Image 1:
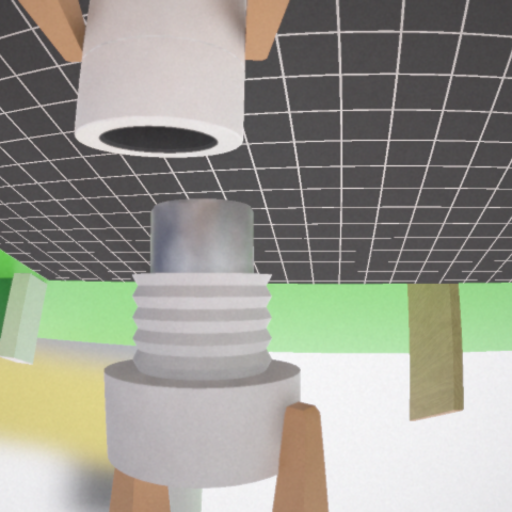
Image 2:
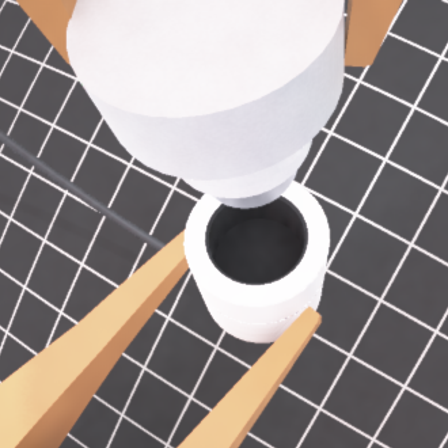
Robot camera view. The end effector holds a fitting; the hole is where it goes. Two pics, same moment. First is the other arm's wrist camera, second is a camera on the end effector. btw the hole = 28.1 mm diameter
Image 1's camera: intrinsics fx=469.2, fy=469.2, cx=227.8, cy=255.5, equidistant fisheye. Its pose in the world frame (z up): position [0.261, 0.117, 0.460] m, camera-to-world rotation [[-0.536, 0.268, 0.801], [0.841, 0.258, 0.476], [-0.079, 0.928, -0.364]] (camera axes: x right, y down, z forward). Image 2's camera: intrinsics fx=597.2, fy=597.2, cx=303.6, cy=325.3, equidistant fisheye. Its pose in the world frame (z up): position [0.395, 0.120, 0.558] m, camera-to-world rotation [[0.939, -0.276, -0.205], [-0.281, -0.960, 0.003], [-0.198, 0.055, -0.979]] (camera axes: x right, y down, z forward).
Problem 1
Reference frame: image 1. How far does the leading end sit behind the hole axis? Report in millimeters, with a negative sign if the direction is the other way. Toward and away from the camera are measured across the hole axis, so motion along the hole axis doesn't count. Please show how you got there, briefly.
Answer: Image 1: leading end at x=202, y=208, hole at x=158, y=141
Image 2: leading end at x=249, y=165, hole at x=256, y=236
Let g be the gap along the axis, d the offset away from image 1's camera, and s the offset to the right in image 1
s ≈ 12.0 mm
In image 1 it looks 17.1 mm out along the axis: 0.97 g + 0.23 d - 0.01 s = 17.1
In image 2 it looks 0.4 mm across the axis (right is positive): 0.85 d - 0.53 s = 0.4
Solving: g = 15.9 mm, d = 8.0 mm
Answer: 8.0

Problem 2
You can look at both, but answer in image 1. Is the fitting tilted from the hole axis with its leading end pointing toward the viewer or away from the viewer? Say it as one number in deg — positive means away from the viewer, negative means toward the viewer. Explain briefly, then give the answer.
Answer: If it were straight, the fitting would be seen about 85° from end-on
It's seen about 80° from end-on
Its rear end leans 85 - 80 = 5° toward the viewer, so its leading end points away from the viewer
Answer: 5

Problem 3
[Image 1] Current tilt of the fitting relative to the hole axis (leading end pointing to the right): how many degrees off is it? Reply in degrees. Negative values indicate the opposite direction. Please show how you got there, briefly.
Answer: Leading end at x=202, y=208
50 mm back along its center line: x=202, y=397
If it were straight, that would be at x=197, y=392
The difference has a component of 4.4 px to the right
At about 3.72 px/mm, that's 4.4 / 3.72 = 1.2 mm
Its rear end leans asin(1.2 / 50) = 1° that way, so its leading end points to the left
Answer: -1

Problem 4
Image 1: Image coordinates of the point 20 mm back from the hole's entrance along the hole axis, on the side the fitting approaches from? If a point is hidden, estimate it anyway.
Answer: x=154, y=220

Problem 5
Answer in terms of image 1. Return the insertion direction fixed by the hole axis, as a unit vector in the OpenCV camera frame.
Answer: [0.03, -1.00, -0.01]

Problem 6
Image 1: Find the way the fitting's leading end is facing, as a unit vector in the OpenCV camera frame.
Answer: [0.00, -1.00, 0.07]

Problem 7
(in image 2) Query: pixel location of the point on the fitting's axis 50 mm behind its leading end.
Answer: x=215, y=51

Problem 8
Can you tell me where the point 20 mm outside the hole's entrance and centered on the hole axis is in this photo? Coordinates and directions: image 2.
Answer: x=252, y=205

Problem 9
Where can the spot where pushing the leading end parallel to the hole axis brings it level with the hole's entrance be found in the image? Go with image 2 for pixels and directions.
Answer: x=252, y=192

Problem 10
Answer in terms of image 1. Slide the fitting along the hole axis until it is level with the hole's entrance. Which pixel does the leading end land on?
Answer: x=204, y=149

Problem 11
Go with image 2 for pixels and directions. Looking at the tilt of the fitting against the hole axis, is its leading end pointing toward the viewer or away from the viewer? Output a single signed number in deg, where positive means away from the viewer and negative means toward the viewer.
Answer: 1

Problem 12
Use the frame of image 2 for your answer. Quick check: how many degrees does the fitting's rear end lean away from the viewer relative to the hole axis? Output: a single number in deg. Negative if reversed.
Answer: -1
